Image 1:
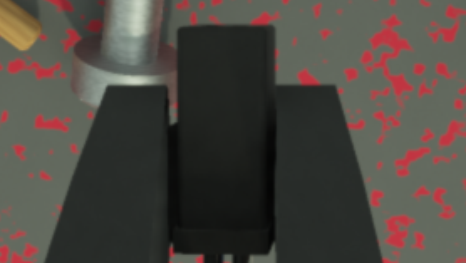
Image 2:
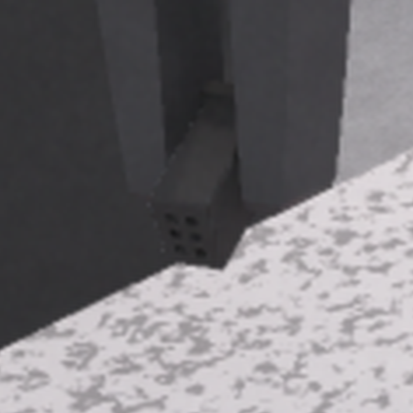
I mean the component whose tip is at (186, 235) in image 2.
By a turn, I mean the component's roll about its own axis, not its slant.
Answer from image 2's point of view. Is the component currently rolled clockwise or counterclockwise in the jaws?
clockwise

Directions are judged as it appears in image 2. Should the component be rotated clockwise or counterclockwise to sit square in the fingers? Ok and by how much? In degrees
counterclockwise, 5°

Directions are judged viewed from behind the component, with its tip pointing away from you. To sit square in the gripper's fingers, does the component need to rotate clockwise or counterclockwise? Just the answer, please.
clockwise

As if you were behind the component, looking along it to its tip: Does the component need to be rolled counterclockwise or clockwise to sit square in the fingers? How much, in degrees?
clockwise, 5°
